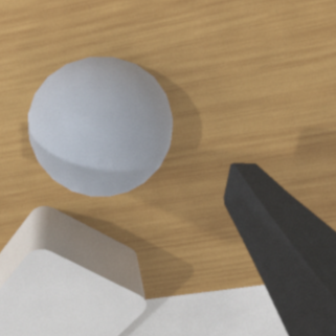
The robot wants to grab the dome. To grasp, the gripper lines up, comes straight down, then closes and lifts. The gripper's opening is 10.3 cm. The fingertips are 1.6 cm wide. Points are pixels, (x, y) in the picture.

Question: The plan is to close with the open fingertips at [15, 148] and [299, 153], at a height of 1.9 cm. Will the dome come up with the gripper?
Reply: No.
